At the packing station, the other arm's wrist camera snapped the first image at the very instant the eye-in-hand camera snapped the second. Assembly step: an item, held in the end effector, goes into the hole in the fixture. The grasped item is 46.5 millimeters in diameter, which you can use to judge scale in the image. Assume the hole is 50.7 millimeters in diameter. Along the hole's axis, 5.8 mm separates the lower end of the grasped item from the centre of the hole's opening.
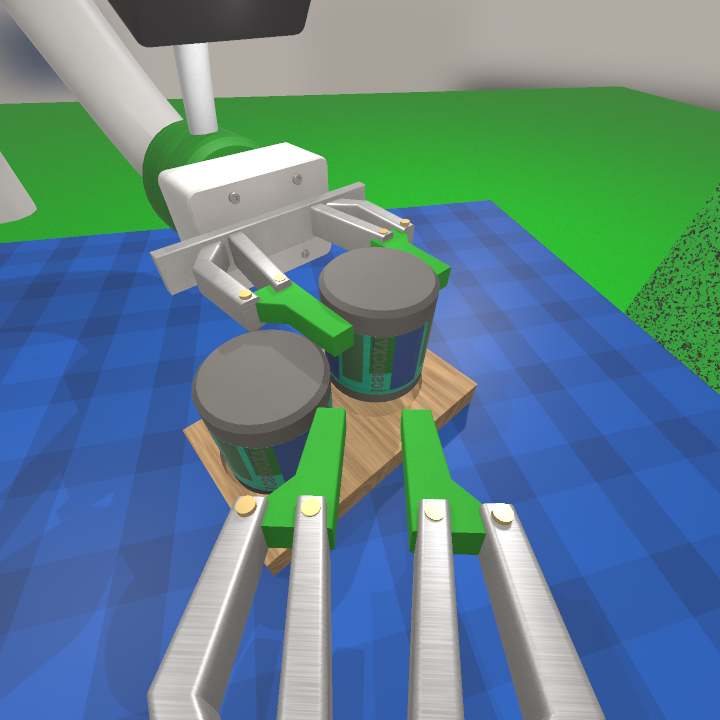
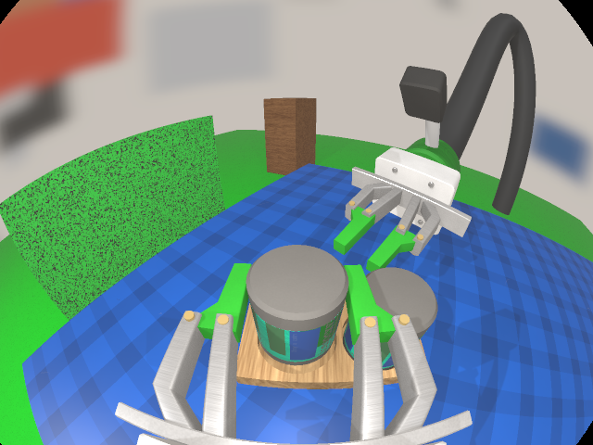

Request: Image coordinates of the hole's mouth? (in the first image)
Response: (371, 374)
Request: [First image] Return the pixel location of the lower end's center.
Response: (373, 366)
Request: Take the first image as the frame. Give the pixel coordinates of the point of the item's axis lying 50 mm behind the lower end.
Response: (379, 280)
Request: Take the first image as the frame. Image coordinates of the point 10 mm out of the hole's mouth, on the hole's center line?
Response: (372, 360)
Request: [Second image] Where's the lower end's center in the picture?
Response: (296, 332)
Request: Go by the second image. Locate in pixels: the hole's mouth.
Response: (297, 337)
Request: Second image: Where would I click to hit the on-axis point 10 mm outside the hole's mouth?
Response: (297, 329)
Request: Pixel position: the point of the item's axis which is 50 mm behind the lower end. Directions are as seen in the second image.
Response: (297, 277)
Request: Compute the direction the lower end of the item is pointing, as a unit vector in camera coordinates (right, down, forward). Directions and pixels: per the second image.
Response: [0.01, 0.82, 0.57]
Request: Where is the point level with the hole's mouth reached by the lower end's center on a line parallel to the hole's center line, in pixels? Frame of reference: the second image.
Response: (296, 336)
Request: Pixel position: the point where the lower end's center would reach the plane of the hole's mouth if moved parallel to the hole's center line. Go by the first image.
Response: (373, 374)
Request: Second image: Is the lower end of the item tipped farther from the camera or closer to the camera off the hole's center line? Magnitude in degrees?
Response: 0°
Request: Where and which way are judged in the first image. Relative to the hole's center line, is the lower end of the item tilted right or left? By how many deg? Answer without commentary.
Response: 0°
